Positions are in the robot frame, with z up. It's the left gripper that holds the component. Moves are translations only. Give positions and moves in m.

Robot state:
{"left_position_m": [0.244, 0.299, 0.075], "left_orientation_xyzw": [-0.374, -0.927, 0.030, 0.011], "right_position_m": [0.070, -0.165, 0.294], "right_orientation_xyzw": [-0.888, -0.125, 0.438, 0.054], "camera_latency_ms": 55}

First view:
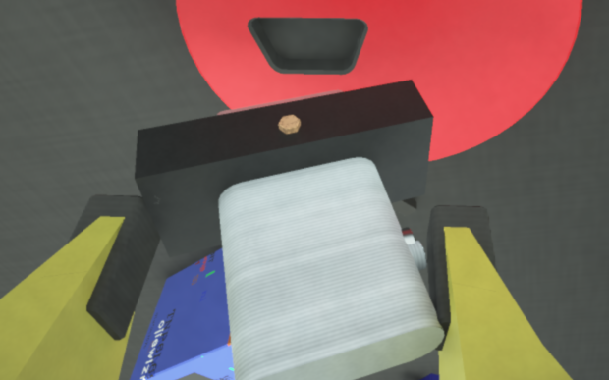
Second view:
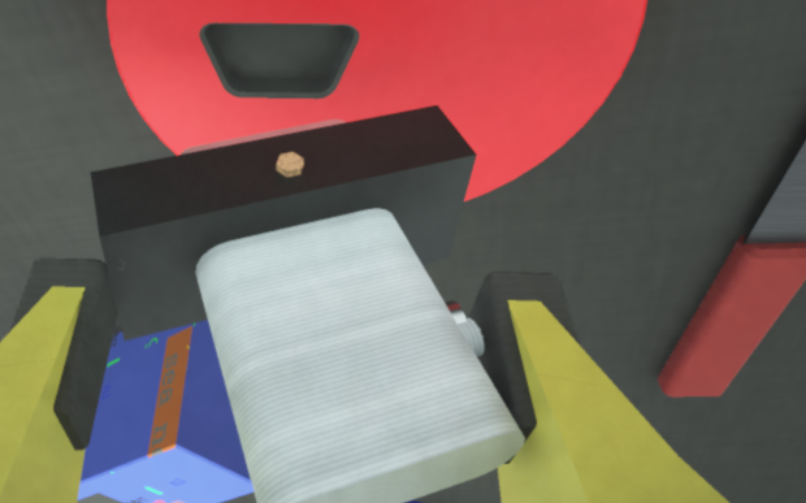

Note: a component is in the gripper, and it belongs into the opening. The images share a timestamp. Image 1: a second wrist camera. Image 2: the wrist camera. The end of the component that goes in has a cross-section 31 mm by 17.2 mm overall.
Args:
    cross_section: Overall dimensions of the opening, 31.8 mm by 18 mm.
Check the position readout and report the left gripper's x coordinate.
0.244
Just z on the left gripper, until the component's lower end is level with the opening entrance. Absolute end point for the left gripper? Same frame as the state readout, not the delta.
[0.244, 0.299, 0.042]
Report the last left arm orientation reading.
[-0.374, -0.927, 0.030, 0.011]
